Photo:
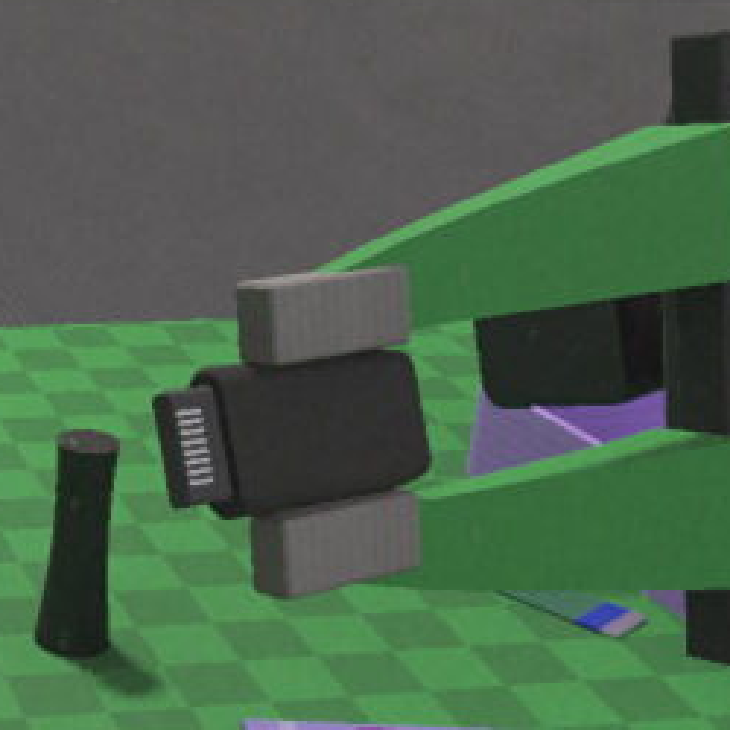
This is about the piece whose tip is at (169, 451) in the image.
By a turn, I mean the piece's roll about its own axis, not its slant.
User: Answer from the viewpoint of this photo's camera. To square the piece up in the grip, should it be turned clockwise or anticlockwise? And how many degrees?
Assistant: 13 degrees clockwise
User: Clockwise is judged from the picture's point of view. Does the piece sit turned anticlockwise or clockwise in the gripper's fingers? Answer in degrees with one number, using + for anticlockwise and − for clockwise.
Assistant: 13
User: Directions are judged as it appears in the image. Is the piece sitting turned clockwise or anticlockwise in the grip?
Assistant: anticlockwise
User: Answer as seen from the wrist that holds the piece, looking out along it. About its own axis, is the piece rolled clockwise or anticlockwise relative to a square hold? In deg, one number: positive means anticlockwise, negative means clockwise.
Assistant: -13
